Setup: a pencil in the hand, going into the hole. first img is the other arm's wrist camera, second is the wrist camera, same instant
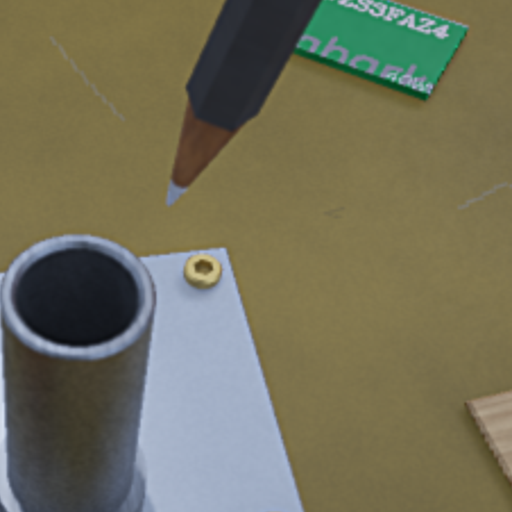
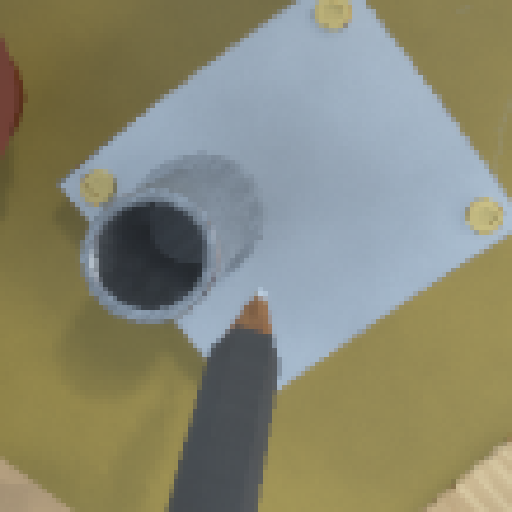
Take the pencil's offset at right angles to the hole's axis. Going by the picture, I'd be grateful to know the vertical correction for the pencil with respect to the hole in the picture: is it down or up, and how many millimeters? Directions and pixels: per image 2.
Up, 5.1 mm
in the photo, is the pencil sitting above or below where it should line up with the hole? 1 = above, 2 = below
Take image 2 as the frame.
2
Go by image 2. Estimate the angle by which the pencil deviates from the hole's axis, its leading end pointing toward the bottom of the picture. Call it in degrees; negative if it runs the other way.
-13
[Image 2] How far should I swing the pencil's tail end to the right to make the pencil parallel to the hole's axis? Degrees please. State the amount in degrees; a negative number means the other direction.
+1
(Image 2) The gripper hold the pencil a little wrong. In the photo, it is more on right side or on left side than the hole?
Right side
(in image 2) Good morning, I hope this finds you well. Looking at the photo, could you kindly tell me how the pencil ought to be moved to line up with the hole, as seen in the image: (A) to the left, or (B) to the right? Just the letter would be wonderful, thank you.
A
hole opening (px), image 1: (77, 292)
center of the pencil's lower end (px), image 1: (169, 202)
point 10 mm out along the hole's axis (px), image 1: (79, 237)
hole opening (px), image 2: (149, 257)
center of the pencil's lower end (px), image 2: (260, 290)
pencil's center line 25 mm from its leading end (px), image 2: (240, 379)
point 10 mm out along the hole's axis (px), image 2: (134, 269)
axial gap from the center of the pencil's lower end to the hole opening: 3.4 mm
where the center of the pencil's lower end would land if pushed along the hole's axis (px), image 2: (263, 286)
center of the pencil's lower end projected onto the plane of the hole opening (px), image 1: (166, 221)
